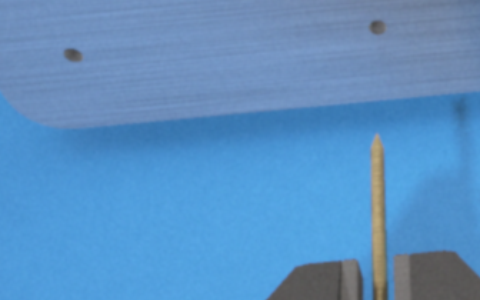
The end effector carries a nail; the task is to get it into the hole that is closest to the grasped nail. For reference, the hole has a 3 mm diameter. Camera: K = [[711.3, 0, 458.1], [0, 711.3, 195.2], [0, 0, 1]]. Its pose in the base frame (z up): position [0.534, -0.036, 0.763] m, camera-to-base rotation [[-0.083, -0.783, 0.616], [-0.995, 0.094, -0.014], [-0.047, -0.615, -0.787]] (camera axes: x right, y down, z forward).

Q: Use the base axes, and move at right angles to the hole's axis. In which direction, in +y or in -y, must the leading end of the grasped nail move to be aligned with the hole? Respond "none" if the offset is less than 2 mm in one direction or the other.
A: none

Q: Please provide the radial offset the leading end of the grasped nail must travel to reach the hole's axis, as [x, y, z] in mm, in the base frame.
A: [0.0, -0.4, -0.1]

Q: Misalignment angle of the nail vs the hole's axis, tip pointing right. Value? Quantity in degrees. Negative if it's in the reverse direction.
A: -0.1

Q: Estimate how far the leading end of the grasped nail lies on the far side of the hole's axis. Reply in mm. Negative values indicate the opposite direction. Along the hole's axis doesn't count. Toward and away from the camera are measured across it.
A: 0.0

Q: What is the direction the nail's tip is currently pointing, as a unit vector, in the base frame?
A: [1.00, 0.00, -0.01]

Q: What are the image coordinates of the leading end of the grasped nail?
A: (377, 134)

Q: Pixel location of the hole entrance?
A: (377, 27)

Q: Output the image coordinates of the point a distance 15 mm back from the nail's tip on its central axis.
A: (378, 217)

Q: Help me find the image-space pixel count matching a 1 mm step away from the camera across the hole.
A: 4.9

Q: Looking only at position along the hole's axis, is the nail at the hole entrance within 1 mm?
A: No

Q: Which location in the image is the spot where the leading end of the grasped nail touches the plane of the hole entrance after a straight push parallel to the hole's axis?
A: (375, 27)
